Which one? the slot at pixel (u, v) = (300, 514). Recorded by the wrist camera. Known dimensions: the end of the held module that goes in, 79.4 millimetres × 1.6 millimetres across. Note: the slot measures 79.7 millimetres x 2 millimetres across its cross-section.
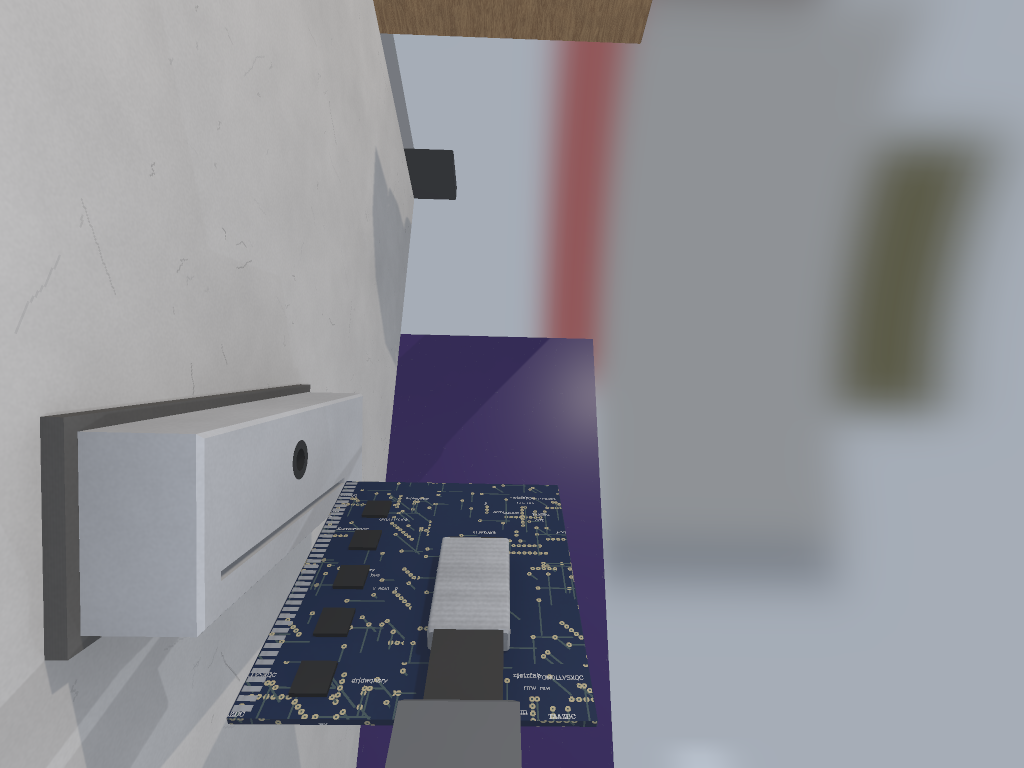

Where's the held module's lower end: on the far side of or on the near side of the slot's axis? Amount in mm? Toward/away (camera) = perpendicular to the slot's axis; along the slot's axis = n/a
near side, 2.7 mm
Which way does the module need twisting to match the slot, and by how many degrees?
Clockwise, 20°
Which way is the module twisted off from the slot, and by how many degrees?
Counterclockwise, 20°
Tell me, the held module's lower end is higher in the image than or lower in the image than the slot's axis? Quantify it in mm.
lower, 13.8 mm
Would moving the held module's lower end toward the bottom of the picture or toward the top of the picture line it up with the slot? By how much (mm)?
up, 13.8 mm
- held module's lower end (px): [302, 569]
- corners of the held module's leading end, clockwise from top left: [344, 484], [344, 488], [231, 715], [230, 709]
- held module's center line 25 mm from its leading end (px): [400, 571]
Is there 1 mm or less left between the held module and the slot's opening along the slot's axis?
no
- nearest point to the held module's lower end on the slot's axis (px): [313, 514]
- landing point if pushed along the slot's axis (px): [289, 569]
